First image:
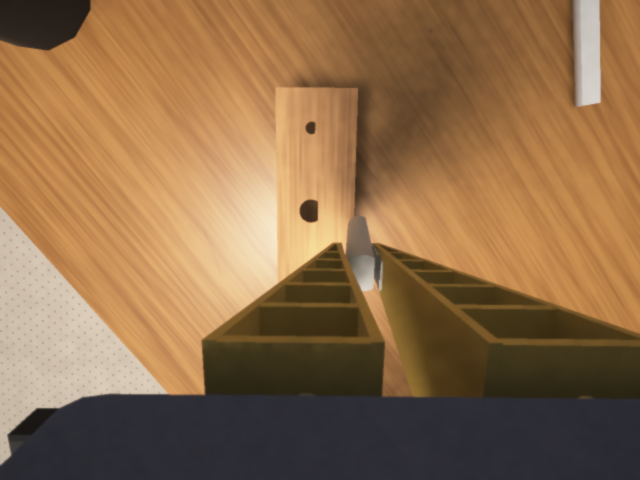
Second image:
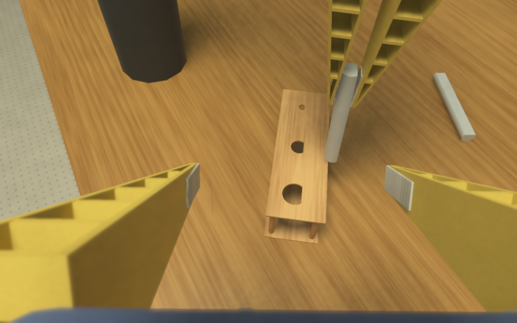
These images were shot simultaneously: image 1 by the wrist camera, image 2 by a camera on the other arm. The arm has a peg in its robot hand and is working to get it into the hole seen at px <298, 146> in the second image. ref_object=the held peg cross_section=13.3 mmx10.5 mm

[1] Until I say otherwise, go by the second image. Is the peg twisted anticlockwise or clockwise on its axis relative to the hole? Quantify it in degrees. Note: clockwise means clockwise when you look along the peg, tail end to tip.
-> 0°

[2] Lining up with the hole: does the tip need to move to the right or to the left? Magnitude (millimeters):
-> left, 29.3 mm

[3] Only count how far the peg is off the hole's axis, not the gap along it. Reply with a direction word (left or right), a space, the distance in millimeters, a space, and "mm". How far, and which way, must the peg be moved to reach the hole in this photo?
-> left 29.3 mm

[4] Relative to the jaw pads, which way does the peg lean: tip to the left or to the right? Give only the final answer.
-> right

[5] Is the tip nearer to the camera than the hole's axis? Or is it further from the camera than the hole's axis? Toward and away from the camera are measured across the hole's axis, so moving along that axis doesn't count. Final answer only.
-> nearer

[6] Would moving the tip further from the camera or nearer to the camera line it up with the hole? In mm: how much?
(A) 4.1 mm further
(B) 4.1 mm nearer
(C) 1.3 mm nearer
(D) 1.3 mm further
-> A

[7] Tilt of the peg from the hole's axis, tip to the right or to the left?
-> right

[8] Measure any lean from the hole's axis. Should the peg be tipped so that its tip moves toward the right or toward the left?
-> Its tip should move toward the left.
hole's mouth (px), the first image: (311,211)
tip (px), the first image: (358,226)
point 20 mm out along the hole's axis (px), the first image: (309,216)
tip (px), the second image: (332,156)
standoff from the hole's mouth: 3.5 mm
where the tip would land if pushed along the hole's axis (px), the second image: (331,158)
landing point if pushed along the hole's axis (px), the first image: (358,225)
